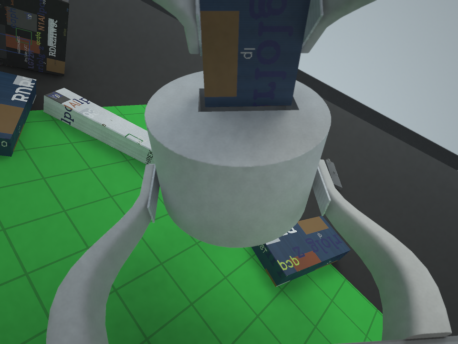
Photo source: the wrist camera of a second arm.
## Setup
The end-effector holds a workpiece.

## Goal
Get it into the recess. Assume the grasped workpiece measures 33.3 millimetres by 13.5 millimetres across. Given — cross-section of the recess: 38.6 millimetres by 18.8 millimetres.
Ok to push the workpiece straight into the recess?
Yes. It's lined up and straight, so guide it straight in.
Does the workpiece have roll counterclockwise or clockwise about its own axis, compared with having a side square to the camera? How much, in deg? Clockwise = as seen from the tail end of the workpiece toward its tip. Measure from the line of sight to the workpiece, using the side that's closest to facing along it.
7 degrees counterclockwise
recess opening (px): (246, 98)
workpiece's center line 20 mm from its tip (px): (249, 46)
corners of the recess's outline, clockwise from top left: (199, 88), (289, 87), (299, 110), (198, 111)
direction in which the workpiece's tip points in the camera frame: [-0.02, 0.73, 0.69]
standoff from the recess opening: 0 mm
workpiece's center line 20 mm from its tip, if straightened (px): (249, 46)
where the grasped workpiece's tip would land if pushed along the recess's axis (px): (246, 98)
